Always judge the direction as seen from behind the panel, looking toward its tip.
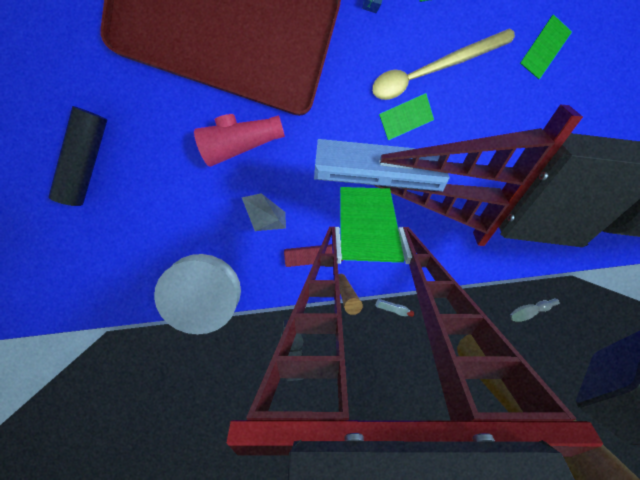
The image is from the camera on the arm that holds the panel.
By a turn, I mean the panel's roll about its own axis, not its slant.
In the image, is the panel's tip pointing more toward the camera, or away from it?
away
